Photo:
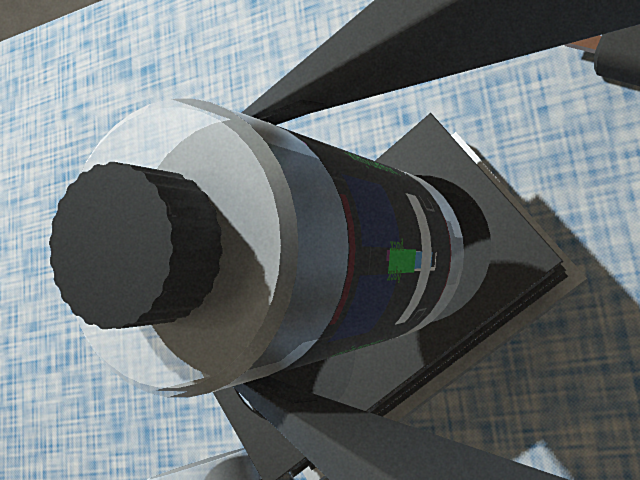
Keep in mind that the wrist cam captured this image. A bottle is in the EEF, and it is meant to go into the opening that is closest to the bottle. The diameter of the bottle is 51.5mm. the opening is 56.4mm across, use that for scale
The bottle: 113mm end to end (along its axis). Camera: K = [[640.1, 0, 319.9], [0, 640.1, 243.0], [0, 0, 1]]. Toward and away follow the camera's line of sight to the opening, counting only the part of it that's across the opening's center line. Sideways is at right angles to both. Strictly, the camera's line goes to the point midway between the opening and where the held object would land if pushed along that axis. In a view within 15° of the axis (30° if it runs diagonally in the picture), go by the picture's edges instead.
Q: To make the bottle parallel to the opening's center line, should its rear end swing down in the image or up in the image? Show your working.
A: Leading end at (383, 253)
50 mm back along its center line: (305, 251)
If it were straight, that would be at (320, 221)
The difference has a component of 33.1 px down in the image
At about 4.16 px/mm, that's 33.1 / 4.16 = 8.0 mm
Its rear end leans asin(8.0 / 50) = 9° that way, so its leading end points up in the image
Answer: Up
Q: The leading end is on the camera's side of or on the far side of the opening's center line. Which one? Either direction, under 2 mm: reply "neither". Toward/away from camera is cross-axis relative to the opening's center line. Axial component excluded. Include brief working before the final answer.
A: Leading end at (383, 253), opening at (414, 248)
Gap along the axis ≈ 42.6 mm
Pushed straight in, it lands at (417, 270)
Its miss has a component of 14.6 px towards the camera
Scale that way ≈ 2.6 px/mm
Offset = 14.6 / 2.6 = 5.6 mm
Answer: Camera's side
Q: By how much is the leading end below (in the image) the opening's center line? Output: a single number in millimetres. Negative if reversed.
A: 6.7
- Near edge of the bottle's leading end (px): (449, 291)
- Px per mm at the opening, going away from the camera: 2.6
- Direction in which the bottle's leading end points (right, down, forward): [0.46, 0.02, 0.89]
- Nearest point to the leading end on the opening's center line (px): (379, 226)
